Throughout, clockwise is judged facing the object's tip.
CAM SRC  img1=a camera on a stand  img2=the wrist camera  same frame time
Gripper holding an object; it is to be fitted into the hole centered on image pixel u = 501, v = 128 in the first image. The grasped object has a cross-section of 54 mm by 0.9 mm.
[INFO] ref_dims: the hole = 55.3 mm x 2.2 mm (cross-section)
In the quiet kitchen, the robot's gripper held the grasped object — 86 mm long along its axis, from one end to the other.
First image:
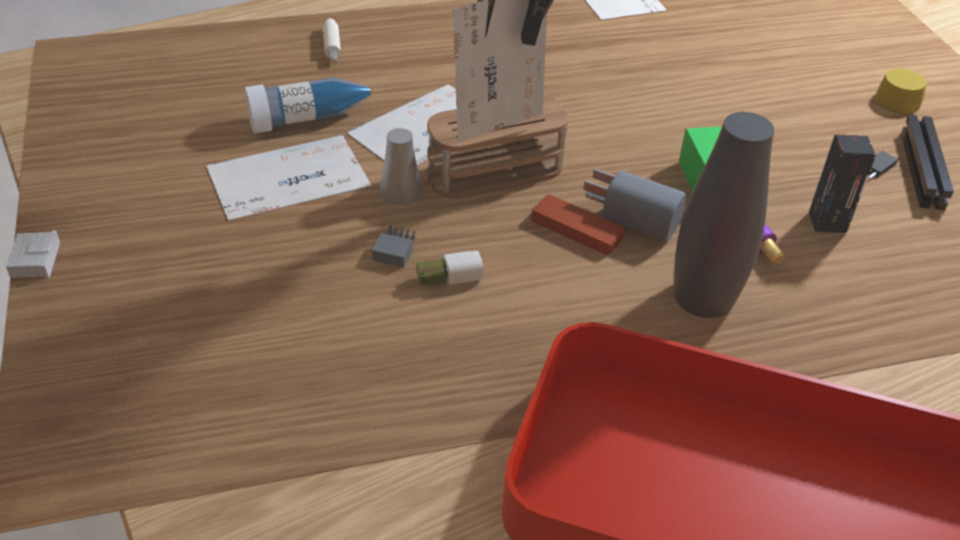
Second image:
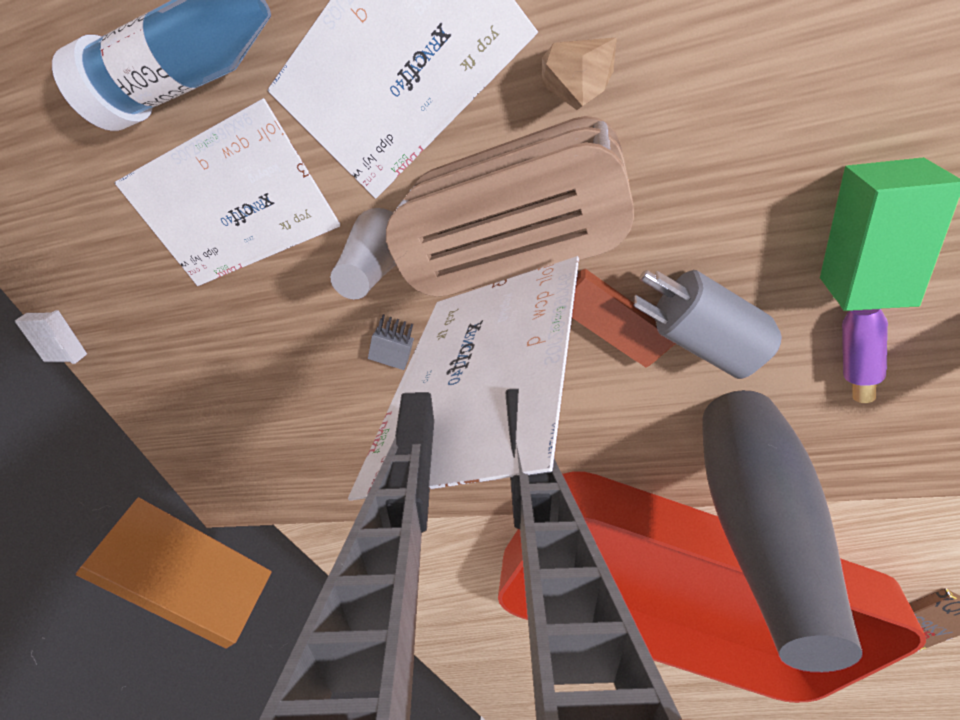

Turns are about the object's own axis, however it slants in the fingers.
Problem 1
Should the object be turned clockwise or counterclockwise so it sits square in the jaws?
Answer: counterclockwise
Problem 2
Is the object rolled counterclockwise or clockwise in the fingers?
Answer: clockwise
